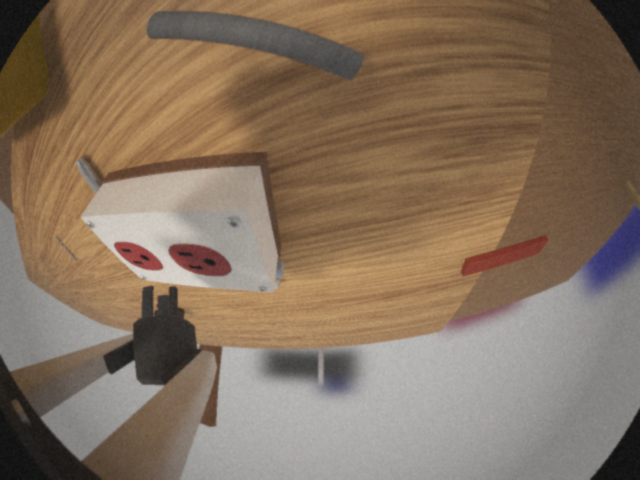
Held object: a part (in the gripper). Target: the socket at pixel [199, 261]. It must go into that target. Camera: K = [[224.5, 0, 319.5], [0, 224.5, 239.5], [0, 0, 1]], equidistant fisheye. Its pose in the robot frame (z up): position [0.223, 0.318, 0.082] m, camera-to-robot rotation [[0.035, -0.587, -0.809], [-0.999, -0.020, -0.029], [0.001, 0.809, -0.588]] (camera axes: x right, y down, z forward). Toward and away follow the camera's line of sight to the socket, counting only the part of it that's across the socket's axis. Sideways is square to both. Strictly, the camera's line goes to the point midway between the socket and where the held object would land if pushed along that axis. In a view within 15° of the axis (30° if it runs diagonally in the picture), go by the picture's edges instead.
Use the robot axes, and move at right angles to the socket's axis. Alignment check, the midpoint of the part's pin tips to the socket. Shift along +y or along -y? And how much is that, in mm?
-y, 16 mm
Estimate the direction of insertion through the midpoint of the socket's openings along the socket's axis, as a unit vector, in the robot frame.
[0.00, 0.00, -1.00]
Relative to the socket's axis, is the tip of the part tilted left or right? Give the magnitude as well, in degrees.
Left, 15 deg
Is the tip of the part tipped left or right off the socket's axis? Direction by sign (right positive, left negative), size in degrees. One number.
-15
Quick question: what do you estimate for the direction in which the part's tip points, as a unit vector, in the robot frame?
[0.08, 0.27, -0.96]
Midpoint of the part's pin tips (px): [163, 289]
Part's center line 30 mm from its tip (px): [165, 352]
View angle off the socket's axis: 65 deg
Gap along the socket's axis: 17 mm
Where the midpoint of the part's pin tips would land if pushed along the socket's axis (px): [173, 259]
